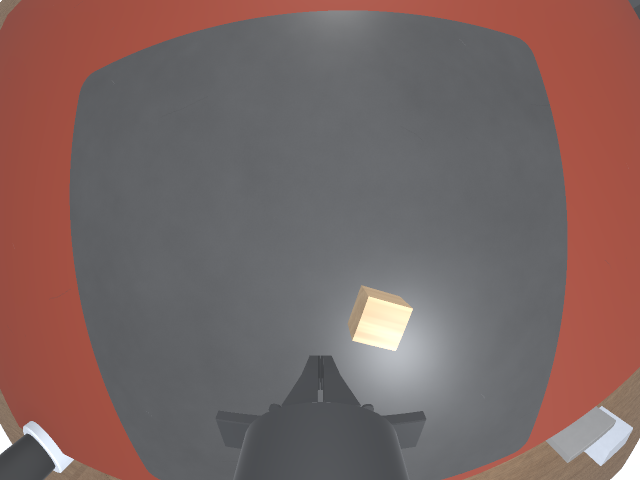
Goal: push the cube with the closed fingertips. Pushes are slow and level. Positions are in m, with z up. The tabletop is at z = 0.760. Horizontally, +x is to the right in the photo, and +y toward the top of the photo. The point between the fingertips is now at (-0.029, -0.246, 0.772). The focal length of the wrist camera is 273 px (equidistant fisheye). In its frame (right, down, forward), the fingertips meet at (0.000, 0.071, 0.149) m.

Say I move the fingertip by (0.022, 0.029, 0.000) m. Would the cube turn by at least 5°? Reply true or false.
true
